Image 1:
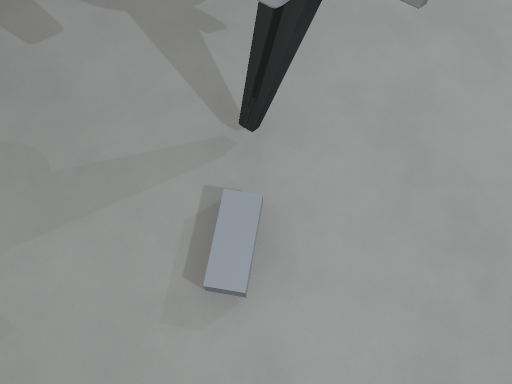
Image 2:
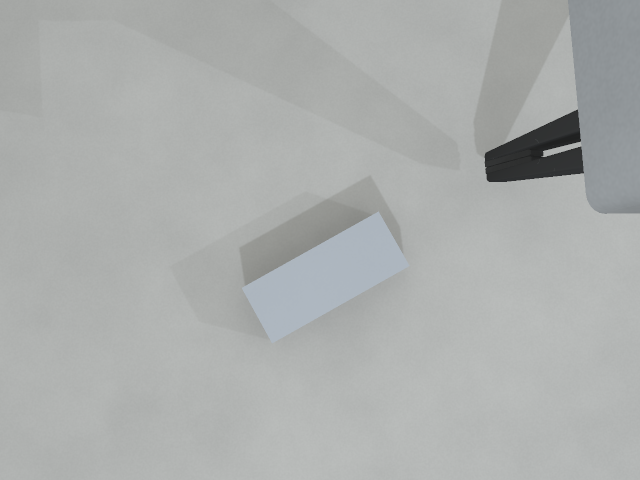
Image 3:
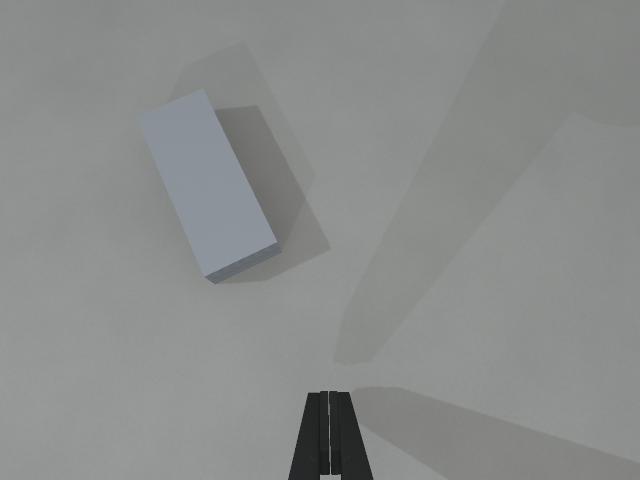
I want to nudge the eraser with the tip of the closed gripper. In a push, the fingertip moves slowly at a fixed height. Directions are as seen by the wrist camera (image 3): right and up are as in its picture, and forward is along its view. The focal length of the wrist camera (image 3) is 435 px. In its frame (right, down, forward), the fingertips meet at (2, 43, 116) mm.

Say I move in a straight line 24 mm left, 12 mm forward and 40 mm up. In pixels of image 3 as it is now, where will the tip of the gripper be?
(245, 250)

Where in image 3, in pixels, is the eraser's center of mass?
(208, 184)

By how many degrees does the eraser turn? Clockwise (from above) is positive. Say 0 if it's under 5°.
0

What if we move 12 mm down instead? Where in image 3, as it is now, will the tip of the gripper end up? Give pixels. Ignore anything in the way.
(328, 447)
